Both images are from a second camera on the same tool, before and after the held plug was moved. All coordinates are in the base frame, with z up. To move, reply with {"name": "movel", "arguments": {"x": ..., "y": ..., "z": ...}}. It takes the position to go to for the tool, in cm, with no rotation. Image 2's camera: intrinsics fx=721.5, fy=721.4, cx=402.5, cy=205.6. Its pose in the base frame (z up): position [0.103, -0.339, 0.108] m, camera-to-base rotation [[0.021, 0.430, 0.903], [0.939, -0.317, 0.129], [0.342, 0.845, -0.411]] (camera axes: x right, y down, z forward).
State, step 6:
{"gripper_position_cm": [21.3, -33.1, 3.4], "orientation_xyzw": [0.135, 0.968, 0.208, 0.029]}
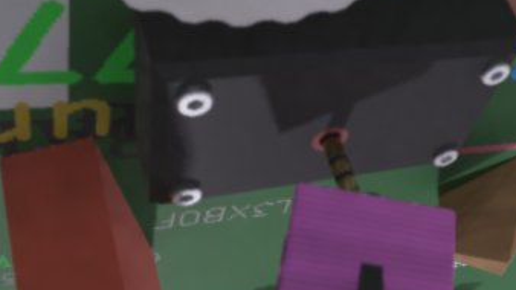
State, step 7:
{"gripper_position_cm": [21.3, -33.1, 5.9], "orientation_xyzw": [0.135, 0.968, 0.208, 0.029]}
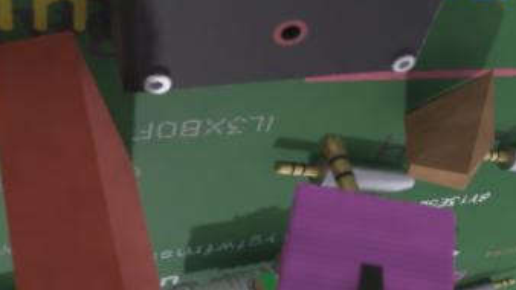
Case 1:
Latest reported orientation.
[0.135, 0.968, 0.208, 0.029]
